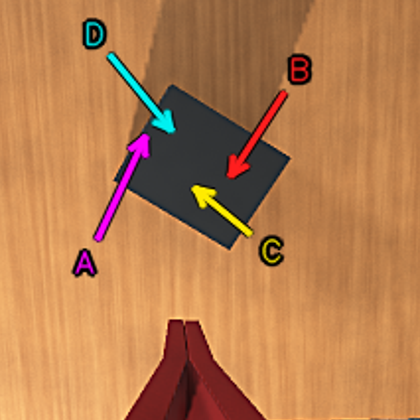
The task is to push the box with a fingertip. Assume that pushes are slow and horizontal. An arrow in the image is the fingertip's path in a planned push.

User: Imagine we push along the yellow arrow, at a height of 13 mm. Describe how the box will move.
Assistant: It slides, and turns clockwise by about 30° (seen from above).
